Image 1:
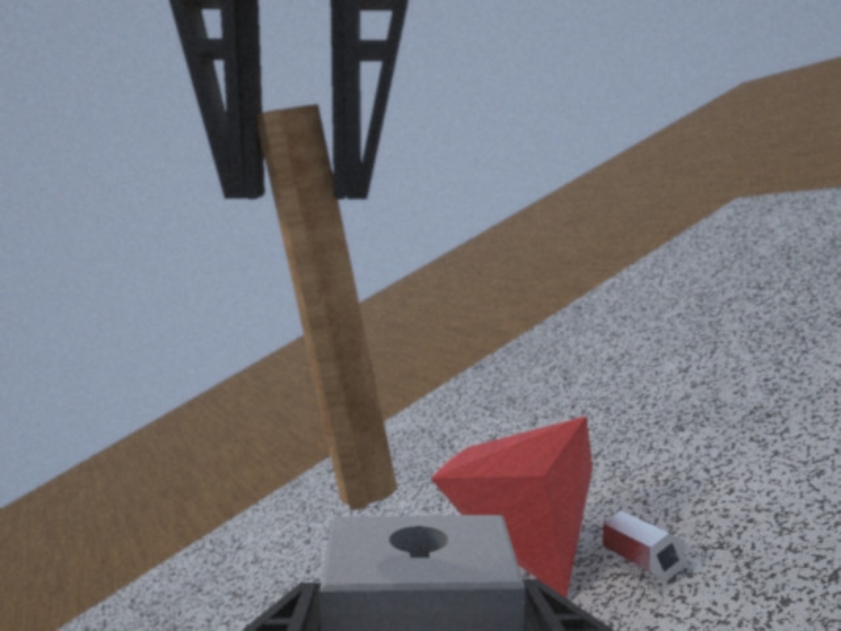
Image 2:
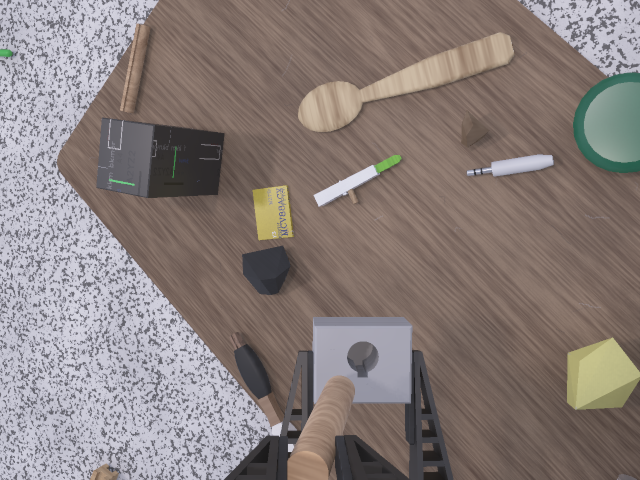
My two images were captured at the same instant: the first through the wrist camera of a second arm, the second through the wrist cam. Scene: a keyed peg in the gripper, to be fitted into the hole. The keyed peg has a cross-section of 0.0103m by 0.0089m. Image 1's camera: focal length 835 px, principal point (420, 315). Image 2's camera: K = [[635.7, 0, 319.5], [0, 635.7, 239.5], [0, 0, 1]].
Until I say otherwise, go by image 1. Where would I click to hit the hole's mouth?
(418, 539)

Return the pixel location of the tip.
(368, 492)

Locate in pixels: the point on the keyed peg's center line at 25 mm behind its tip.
(334, 334)

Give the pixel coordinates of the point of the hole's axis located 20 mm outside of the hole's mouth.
(419, 422)

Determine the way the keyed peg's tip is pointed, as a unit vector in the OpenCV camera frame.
[0.18, 0.96, 0.20]

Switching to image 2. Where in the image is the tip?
(339, 390)

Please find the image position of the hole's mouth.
(362, 357)

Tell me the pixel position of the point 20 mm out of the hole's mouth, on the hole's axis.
(371, 374)

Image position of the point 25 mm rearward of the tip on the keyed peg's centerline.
(328, 419)

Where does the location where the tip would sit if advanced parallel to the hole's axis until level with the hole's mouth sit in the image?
(337, 379)

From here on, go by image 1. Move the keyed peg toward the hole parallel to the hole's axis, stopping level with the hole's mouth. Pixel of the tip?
(369, 560)

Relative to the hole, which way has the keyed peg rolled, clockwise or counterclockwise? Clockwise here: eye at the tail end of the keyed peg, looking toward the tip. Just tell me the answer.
clockwise

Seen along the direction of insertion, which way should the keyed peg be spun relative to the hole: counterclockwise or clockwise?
It should be spun counterclockwise.

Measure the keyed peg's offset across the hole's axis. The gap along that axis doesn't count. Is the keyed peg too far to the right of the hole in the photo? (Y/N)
N

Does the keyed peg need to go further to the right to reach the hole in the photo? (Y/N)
Y

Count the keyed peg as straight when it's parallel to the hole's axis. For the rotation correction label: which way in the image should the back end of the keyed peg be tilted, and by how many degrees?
Right, 10.9°

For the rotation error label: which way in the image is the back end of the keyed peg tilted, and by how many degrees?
Left, 10.9°

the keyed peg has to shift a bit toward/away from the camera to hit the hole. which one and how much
away, 7 mm

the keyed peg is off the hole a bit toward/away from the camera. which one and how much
toward, 7 mm
